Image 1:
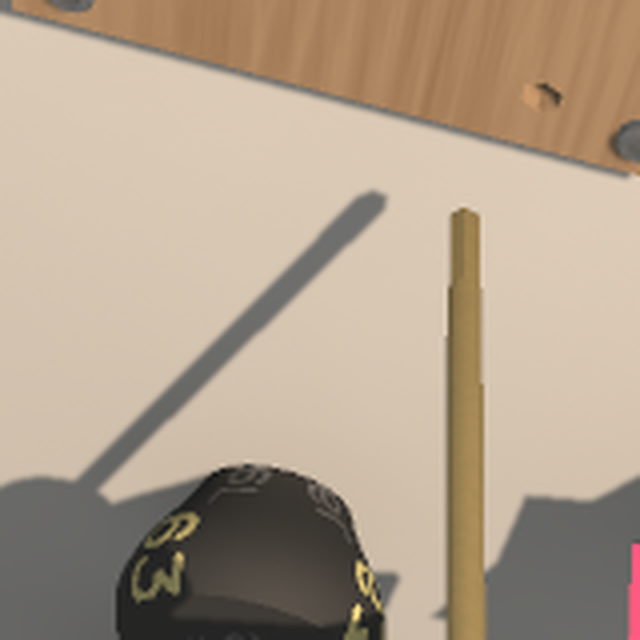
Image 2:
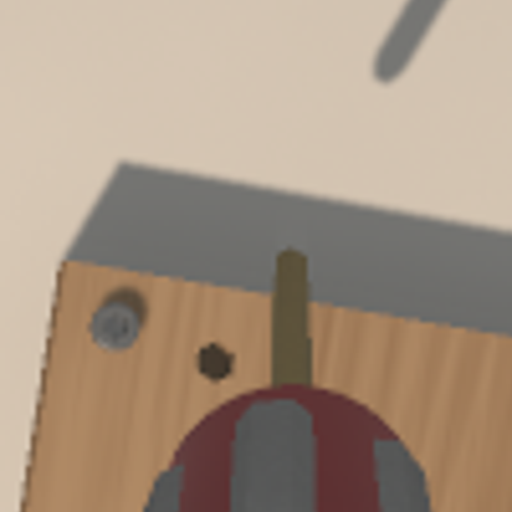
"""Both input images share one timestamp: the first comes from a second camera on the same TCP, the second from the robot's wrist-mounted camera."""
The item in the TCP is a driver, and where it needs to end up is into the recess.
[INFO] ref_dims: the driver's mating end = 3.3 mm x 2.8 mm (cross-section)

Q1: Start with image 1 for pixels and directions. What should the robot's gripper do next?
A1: Tilt the driver's tail end 8° to the left and 17° further from the camera, pivoting on its tip. Turn it 11° clockwise, as seen from its tail end. Shift the driver 0.5 cm to the right and 0.9 cm nearer to the camera. Then push it straight in.
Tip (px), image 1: [464, 220]
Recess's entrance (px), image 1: [541, 97]
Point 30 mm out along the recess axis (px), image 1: [486, 384]
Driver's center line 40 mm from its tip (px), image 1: [465, 533]
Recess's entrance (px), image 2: [215, 361]
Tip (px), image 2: [290, 264]
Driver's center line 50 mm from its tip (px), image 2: [291, 406]
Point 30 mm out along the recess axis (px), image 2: [268, 353]
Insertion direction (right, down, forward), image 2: [-0.18, -0.03, 0.98]
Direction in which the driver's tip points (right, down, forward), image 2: [-0.01, -0.30, 0.95]
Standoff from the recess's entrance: 0.8 cm
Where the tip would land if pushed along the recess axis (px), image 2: [276, 268]
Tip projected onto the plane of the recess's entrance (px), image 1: [477, 151]
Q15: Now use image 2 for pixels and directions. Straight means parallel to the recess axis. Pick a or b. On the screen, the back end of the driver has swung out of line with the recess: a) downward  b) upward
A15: a
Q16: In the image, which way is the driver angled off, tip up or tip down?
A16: Tip up
